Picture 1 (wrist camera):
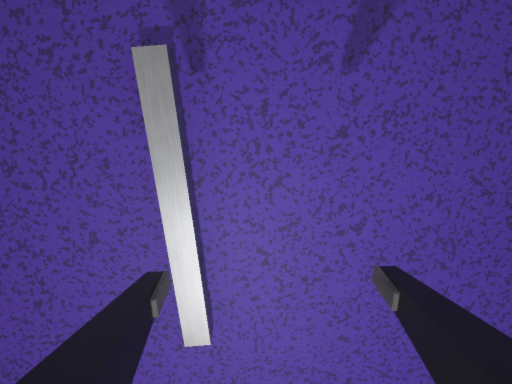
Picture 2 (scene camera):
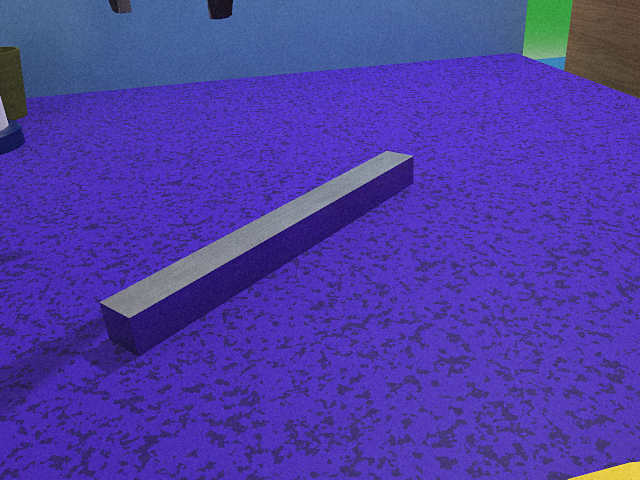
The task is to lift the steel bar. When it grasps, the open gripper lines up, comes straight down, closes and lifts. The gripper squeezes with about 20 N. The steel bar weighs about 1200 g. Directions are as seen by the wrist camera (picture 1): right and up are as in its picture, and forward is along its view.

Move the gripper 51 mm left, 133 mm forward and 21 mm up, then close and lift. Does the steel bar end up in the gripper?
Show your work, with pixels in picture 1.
Open fingertips: (154, 211) and (257, 209)
Their height above the table: 9 mm
Way in: clear.
The fingers overlap it by 14 mm from their tips.
Width at the pads: 24 mm
Once gripped, the pads press on it head-on.
Weight: about 1200 g
Center of mass: (179, 213), 2 mm horizontally from the middle of where it's gripped
The pads can hold that.
Answer: Yes
